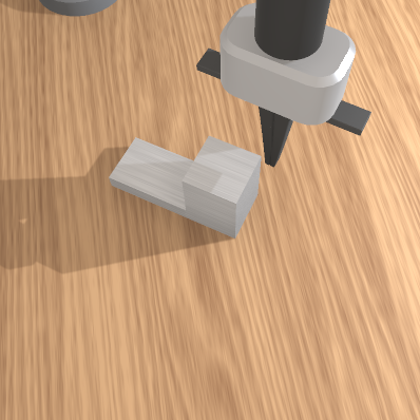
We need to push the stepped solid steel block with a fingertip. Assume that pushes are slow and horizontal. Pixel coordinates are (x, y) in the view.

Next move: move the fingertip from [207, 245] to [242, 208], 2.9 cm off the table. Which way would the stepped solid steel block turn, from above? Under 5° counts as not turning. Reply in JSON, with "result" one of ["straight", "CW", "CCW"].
{"result": "CCW"}
